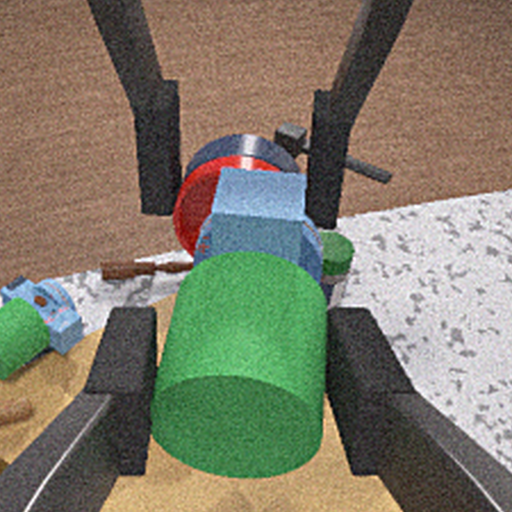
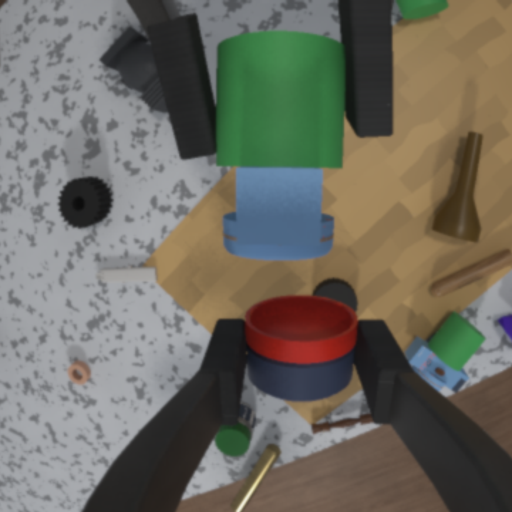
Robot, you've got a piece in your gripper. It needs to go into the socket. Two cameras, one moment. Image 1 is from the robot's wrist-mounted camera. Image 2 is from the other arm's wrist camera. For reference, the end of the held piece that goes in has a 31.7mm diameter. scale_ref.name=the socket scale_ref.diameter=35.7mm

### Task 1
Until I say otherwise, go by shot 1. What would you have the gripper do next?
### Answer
Swing the piece's back end 2.8 degrees nearer to the camera, pivoting on its tip. Move the piece 7 mm to the left and 14 mm further from the camera. Then guide it straight in.
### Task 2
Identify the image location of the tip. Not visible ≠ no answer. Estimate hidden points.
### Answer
[260, 244]
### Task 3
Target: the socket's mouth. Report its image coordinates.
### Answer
[237, 225]
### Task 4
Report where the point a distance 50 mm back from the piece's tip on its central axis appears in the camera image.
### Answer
[239, 398]
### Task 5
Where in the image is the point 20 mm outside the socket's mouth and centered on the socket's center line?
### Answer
[230, 265]
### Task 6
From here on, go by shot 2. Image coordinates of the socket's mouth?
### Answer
[301, 315]
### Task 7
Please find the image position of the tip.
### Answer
[278, 248]
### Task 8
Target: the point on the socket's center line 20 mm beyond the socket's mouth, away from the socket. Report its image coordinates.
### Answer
[302, 260]
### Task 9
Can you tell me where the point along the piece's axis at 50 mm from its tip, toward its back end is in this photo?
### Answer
[281, 76]
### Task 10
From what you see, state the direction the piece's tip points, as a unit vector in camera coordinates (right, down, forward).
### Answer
[-0.02, 0.89, 0.45]
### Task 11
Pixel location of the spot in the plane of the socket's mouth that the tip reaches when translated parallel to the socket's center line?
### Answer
[278, 333]
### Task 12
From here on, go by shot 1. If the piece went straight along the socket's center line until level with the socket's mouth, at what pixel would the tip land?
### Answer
[266, 188]
